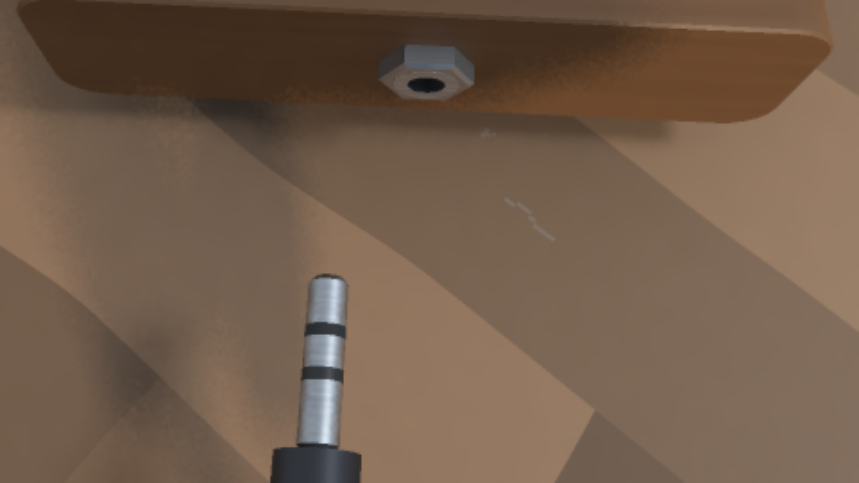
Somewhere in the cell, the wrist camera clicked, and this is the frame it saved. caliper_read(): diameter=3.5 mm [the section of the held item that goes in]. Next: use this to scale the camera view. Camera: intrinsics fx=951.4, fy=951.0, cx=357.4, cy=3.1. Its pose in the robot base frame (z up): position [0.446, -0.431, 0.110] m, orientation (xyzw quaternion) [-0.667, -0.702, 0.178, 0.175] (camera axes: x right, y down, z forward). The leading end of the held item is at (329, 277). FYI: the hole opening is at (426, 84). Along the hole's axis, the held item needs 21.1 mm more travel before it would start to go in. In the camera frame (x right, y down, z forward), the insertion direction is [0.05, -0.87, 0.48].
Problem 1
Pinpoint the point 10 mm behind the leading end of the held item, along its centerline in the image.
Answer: (320, 399)

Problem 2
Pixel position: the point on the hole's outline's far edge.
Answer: (425, 92)

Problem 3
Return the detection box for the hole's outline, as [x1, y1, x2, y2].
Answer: [407, 77, 445, 92]

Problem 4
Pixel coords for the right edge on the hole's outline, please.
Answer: (445, 85)

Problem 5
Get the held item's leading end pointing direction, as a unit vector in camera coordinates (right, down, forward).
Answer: [0.05, -0.85, 0.52]

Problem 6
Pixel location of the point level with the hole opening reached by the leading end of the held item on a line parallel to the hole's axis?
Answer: (342, 61)

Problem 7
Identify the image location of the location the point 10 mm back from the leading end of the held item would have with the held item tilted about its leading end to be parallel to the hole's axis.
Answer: (321, 400)

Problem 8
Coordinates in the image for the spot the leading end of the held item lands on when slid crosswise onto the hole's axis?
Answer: (422, 294)

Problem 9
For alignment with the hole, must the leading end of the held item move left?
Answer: No

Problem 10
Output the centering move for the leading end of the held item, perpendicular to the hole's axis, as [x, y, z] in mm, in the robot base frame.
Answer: [0.0, 8.6, -4.8]

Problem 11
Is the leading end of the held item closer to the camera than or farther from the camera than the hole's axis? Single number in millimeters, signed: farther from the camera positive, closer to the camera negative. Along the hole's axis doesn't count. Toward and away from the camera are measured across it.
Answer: -4.9

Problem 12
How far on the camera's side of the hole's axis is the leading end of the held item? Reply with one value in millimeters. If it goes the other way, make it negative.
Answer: +4.9

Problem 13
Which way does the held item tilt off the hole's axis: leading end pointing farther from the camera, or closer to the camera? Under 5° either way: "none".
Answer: none

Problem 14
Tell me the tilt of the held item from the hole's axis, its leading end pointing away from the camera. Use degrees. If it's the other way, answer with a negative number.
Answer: +3

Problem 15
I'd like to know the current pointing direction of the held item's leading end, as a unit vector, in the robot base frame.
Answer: [-1.00, 0.00, -0.05]

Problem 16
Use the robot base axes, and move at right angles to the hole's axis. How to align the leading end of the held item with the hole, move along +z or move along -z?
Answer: -z

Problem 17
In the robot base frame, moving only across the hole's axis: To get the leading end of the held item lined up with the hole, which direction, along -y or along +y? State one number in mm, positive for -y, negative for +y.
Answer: -8.6

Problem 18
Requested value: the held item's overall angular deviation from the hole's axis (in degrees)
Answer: 3
